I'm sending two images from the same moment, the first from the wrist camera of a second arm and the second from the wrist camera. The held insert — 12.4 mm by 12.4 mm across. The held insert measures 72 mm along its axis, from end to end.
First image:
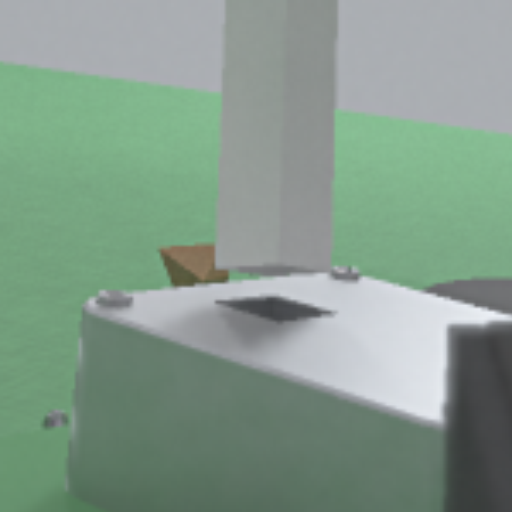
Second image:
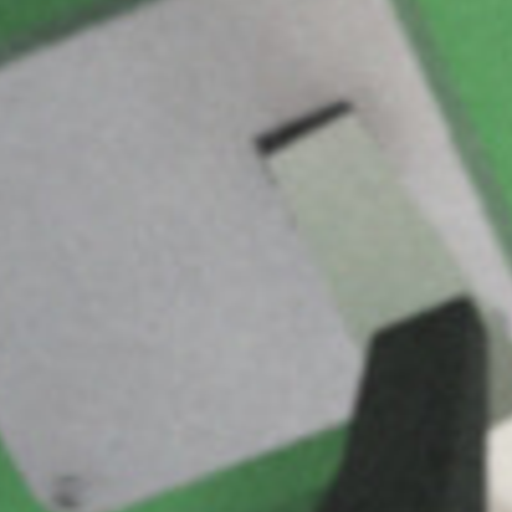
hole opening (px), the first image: [275, 307]
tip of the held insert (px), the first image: [273, 270]
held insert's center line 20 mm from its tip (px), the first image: [277, 140]
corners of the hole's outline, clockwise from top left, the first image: [214, 301], [273, 294], [337, 313], [278, 321]
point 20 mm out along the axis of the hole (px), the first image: [290, 176]
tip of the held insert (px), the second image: [329, 175]
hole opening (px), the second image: [321, 164]
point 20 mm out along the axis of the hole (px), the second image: [305, 219]
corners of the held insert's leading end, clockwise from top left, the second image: [263, 158], [353, 111], [393, 191], [306, 238]
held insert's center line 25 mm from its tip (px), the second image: [377, 257]
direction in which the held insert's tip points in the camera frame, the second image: [-0.30, -0.30, 0.91]
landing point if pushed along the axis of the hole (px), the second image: [333, 161]
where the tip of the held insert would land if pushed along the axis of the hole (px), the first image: [269, 305]

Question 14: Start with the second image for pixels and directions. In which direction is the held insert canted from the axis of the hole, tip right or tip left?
left

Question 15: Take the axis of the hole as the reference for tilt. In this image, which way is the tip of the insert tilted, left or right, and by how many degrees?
Left, 17 degrees

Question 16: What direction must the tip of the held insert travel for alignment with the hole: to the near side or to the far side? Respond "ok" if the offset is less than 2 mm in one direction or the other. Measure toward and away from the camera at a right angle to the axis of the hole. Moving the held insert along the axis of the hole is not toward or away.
ok

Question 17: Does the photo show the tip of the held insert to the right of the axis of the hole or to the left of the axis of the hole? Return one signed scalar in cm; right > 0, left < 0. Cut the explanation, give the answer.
0.14

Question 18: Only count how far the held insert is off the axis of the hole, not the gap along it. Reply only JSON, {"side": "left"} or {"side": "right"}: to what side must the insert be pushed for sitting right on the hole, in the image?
{"side": "left"}

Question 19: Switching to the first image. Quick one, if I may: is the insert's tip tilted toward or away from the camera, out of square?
Toward

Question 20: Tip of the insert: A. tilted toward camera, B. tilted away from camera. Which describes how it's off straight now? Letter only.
A
